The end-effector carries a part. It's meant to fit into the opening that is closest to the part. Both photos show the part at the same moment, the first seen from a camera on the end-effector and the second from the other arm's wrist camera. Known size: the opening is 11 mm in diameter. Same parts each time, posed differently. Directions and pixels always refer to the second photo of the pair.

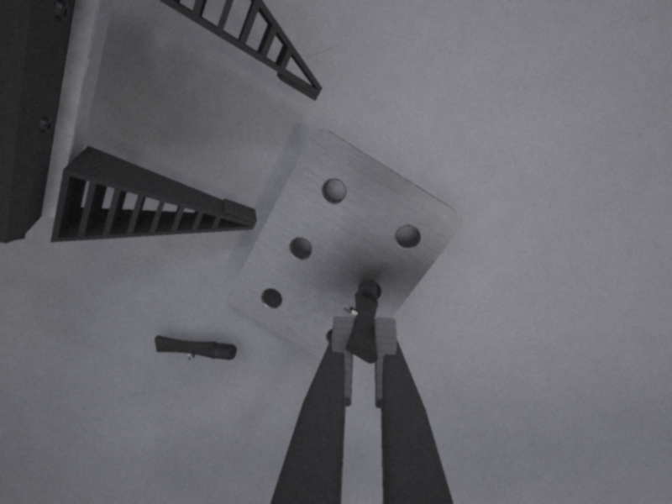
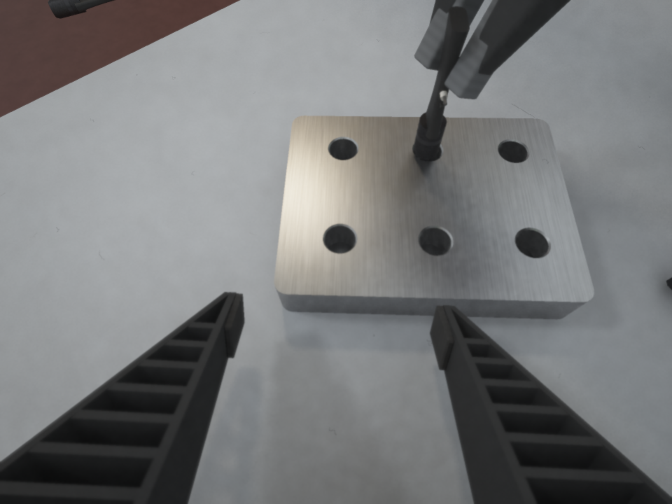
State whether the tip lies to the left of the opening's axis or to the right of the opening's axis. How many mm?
Left, 1 mm
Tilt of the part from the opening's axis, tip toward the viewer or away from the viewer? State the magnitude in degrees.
Toward, 1°
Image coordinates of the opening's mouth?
(427, 149)

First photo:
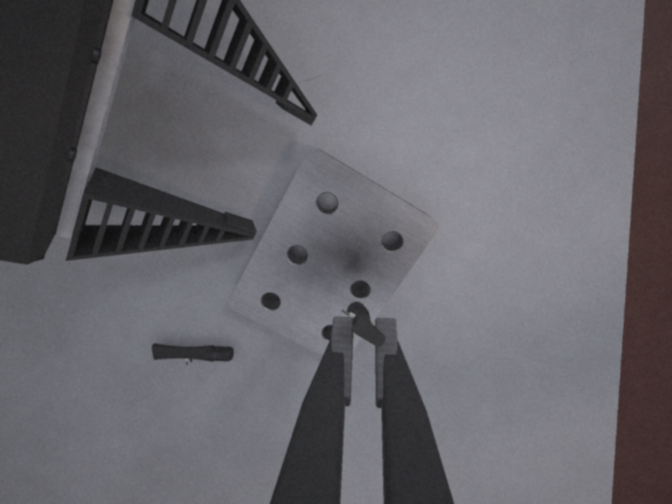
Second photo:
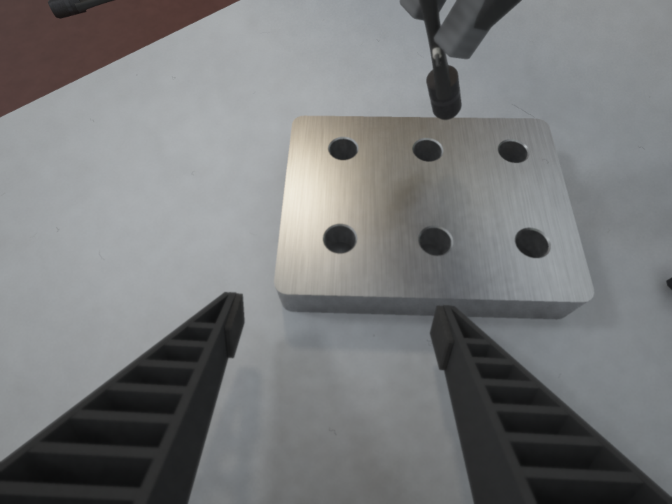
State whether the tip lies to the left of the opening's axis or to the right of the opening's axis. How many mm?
Right, 3 mm
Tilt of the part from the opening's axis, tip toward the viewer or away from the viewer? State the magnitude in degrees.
Away, 13°
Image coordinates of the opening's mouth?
(427, 149)

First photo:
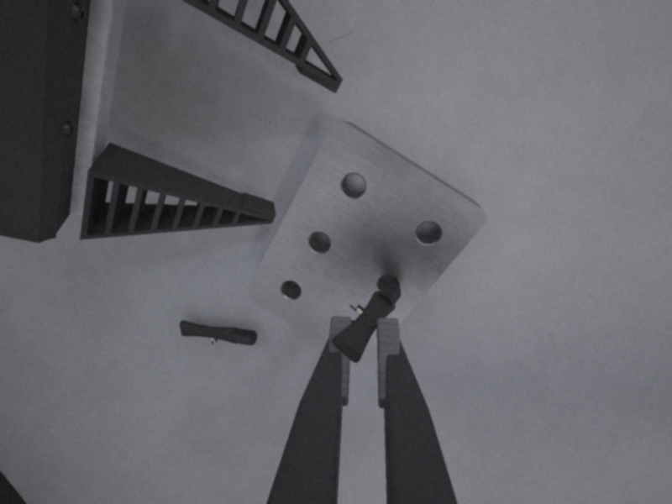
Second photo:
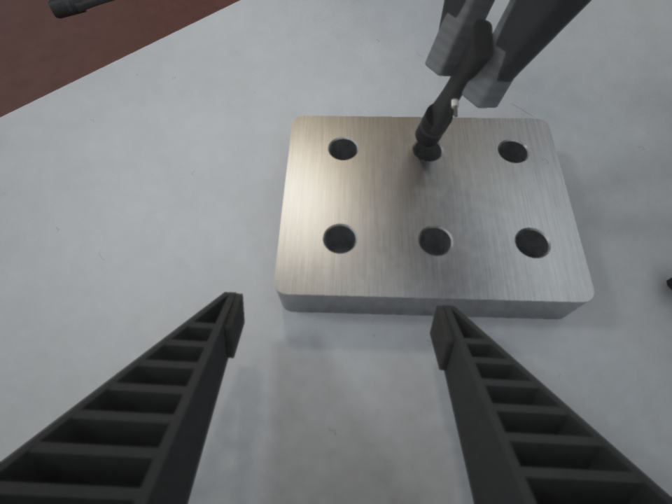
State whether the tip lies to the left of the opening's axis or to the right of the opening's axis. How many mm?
Left, 2 mm
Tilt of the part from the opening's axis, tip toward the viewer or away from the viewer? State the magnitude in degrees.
Away, 13°
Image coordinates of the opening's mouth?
(427, 149)
